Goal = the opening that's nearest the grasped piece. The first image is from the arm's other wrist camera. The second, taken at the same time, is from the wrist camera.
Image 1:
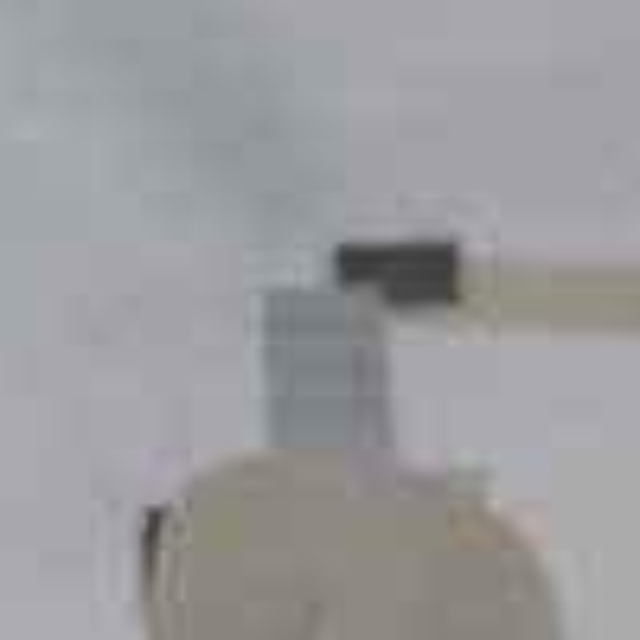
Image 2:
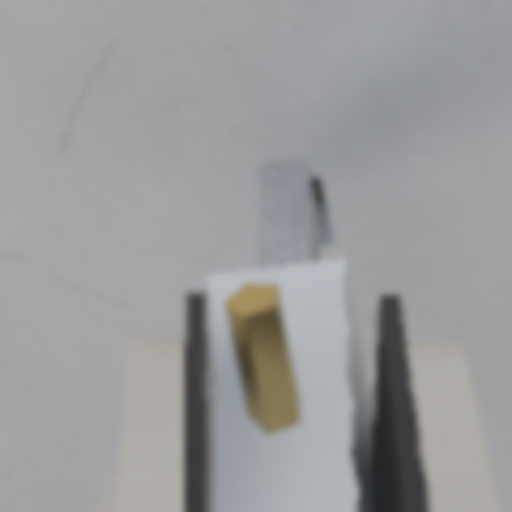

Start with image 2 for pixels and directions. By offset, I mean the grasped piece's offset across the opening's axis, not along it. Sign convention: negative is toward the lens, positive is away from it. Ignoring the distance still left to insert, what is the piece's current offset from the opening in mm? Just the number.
-3.3
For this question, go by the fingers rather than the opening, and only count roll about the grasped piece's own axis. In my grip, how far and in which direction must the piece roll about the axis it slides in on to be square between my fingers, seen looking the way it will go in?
11° clockwise
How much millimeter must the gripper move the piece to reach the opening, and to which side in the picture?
0.7 mm to the right
